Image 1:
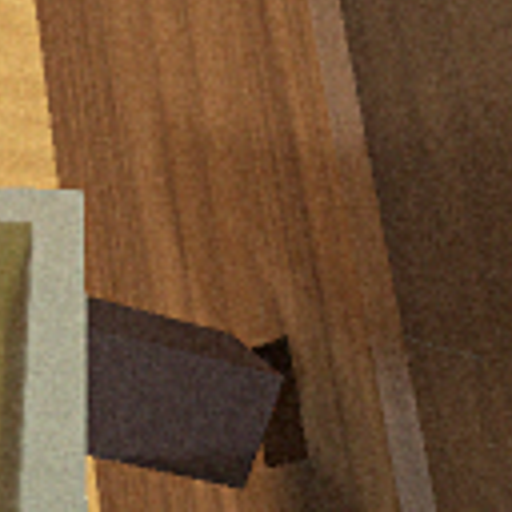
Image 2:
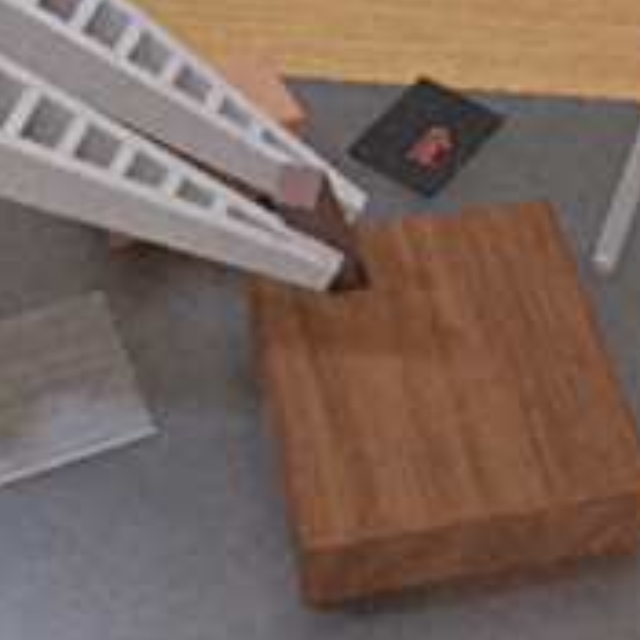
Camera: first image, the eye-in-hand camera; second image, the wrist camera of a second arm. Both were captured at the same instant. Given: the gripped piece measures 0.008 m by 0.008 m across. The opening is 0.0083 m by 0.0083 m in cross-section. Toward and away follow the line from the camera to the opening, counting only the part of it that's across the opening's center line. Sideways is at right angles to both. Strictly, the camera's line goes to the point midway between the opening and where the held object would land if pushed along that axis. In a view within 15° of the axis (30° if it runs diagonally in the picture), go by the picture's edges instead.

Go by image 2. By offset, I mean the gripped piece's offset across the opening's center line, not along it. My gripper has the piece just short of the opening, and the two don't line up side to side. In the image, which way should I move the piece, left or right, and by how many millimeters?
Right, 3 mm

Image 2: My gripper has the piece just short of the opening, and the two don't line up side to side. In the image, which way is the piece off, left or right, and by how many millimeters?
Left, 3 mm

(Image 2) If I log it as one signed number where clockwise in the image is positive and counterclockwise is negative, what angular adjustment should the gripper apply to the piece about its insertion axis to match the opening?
-28.2°

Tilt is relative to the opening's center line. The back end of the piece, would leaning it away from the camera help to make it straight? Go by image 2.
Yes

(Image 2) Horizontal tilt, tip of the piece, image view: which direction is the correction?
Left

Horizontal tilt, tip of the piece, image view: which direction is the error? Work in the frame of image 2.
Right

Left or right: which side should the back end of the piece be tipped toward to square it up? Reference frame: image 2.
Right
